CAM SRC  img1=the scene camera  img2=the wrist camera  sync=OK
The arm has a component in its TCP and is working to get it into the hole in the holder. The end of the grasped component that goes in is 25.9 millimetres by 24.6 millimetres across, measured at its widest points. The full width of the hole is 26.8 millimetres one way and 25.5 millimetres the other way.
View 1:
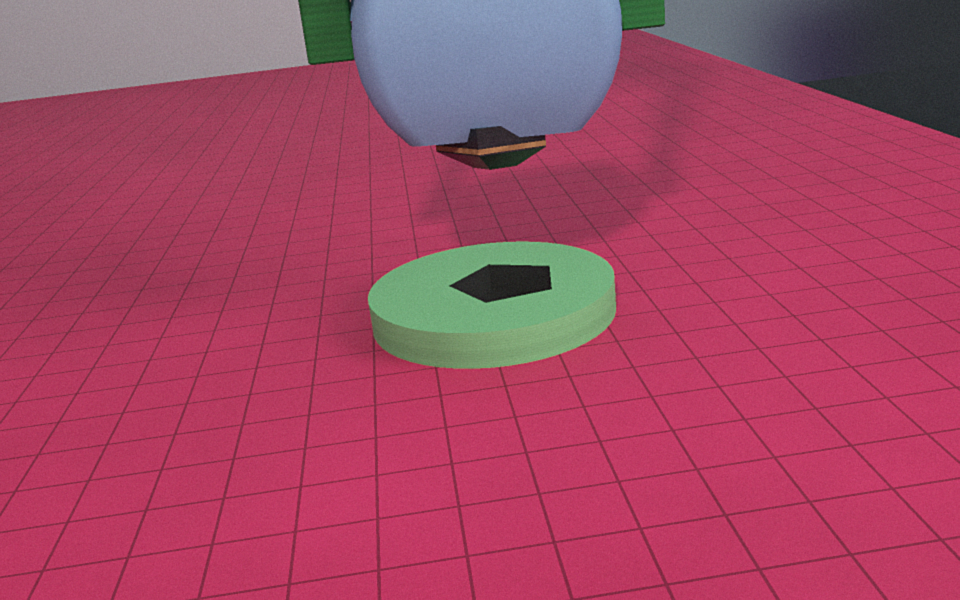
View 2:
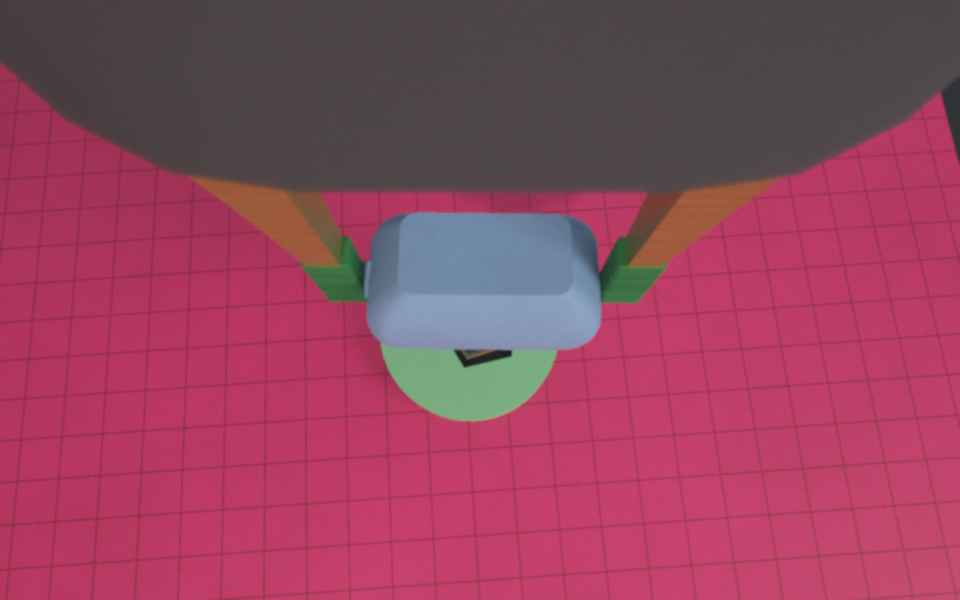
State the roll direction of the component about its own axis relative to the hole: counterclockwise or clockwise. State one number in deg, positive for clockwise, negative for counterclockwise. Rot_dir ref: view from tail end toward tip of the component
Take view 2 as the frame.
-4
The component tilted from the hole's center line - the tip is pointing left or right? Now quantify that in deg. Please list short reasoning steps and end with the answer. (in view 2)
Tip at [482, 319]
50 mm back along its center line: [485, 256]
If it were straight, that would be at [481, 272]
The difference has a component of 4.1 px right
At about 4.46 px/mm, that's 4.1 / 4.46 = 0.9 mm
Its tail end leans asin(0.9 / 50) = 1° that way, so its tip points left
=> Left, 1°
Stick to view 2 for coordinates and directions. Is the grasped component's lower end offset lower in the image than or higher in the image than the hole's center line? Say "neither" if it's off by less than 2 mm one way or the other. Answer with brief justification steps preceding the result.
Tip at [482, 319], hole at [480, 330]
Gap along the axis ≈ 29.9 mm
Pushed straight in, it lands at [482, 338]
Its miss has a component of 8.4 px down in the image
Scale that way ≈ 2.9 px/mm
Offset = 8.4 / 2.9 = 2.9 mm
=> Lower
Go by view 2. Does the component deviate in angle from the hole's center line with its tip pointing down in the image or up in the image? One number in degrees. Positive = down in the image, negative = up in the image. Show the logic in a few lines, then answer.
Tip at [482, 319]
50 mm back along its center line: [485, 256]
If it were straight, that would be at [481, 272]
The difference has a component of 15.8 px up in the image
At about 4.27 px/mm, that's 15.8 / 4.27 = 3.7 mm
Its tail end leans asin(3.7 / 50) = 4° that way, so its tip points down in the image
=> +4
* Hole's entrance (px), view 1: [504, 281]
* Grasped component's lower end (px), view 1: [496, 165]
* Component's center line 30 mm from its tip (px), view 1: [485, 32]
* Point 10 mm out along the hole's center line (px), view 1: [500, 242]
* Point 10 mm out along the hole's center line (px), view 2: [479, 323]
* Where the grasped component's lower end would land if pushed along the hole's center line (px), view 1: [508, 284]
